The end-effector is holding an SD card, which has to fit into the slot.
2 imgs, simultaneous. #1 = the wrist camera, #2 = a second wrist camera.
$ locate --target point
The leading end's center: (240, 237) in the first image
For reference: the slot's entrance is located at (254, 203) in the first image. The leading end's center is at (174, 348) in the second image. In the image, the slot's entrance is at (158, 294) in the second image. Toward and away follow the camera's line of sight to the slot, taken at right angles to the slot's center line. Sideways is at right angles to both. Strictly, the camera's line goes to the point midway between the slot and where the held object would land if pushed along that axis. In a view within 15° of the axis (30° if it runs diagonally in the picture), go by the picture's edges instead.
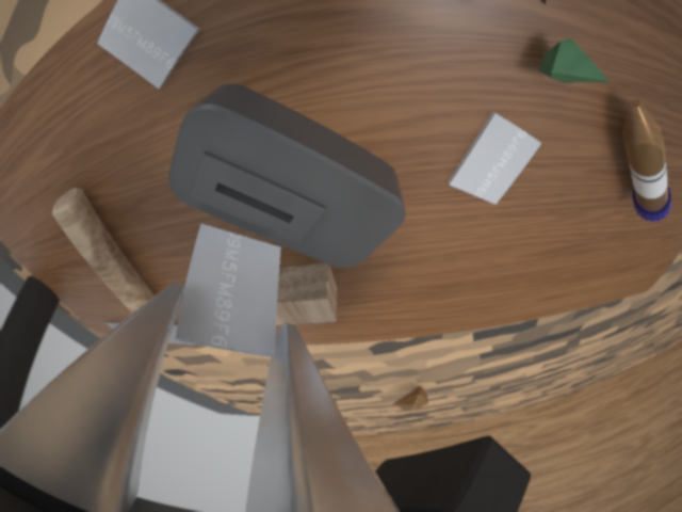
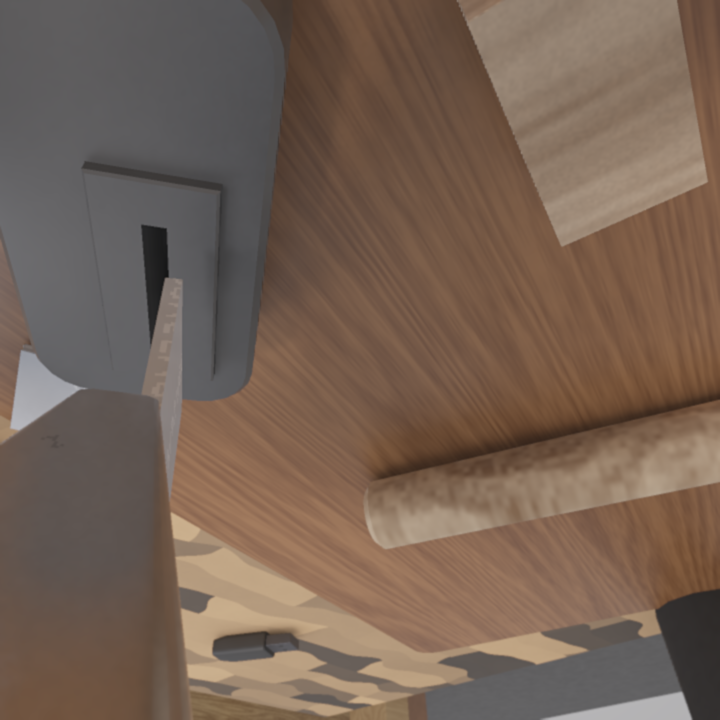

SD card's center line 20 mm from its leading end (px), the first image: (230, 302)
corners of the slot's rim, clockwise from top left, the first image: (217, 182), (294, 216), (289, 223), (214, 190)
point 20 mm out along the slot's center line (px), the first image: (237, 253)
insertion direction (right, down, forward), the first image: [0.01, -0.75, 0.66]
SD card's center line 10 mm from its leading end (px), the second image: (166, 397)
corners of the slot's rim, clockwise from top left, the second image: (140, 224), (167, 228), (172, 351), (150, 349)
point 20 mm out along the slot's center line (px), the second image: (126, 396)
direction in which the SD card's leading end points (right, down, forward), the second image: [-0.14, -0.65, 0.75]
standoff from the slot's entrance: 11 mm
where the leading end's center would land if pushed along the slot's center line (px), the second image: (187, 299)
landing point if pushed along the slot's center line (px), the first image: (249, 212)
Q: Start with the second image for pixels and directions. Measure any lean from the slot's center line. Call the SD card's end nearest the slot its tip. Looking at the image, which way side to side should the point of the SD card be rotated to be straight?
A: Right
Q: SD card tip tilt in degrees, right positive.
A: -3.1
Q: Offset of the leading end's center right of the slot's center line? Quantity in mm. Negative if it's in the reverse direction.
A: 4
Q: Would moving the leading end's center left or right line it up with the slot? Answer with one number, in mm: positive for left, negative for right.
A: 4
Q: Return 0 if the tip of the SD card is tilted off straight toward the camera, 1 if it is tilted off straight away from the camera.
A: 1
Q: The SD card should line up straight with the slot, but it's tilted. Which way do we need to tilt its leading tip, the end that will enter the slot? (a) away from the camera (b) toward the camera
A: b
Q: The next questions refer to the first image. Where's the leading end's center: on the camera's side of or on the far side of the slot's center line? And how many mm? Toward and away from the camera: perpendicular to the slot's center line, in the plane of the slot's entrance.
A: 4 mm to the far side
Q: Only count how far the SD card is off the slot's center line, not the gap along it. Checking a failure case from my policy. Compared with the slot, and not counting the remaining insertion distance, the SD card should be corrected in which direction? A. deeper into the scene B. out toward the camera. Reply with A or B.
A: B
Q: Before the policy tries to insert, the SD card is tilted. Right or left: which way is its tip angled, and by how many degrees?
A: Left, 7.1 degrees
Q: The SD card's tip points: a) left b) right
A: a
